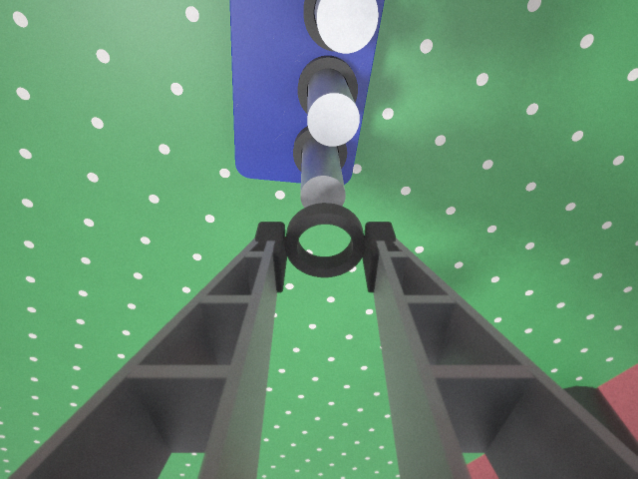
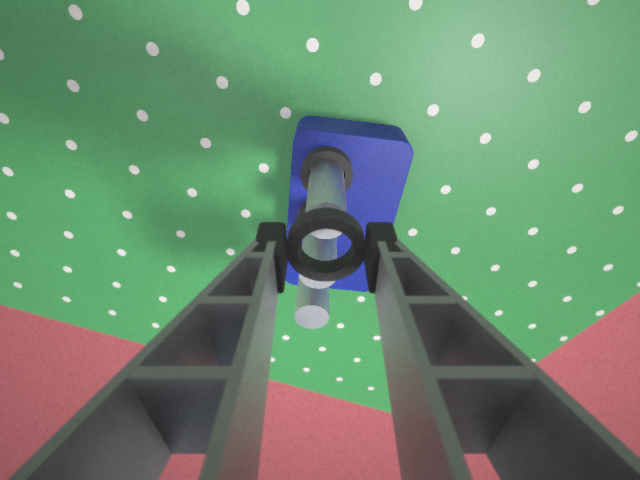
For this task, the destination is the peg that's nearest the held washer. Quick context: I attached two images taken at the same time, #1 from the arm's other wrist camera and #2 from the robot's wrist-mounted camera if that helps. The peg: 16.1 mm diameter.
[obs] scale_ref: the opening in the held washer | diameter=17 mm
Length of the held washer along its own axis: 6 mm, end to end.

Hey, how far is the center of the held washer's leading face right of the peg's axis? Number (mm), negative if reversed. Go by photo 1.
0
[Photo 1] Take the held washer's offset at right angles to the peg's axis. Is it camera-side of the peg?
No.
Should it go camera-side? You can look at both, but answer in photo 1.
Yes.
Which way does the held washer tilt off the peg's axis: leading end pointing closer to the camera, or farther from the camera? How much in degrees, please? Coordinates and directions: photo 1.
0°
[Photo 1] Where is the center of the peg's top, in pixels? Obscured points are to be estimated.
(323, 196)
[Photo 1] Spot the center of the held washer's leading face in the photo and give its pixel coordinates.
(324, 235)
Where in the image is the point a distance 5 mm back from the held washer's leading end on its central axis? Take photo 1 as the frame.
(325, 245)
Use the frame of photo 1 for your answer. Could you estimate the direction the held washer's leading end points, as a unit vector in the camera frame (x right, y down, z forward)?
[0.00, -0.59, 0.81]
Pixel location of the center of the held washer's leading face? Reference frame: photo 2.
(325, 240)
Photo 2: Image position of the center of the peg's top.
(326, 221)
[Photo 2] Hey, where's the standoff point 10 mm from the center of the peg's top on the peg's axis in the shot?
(325, 237)
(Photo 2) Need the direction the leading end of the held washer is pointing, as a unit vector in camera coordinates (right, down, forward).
[0.00, -0.59, 0.81]
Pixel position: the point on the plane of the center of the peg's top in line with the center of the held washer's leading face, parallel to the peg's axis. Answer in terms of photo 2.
(326, 211)
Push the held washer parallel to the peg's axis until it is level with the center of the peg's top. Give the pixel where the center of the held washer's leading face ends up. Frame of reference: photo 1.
(322, 207)
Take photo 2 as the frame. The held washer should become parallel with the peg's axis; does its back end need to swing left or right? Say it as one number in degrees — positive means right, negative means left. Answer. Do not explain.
-1
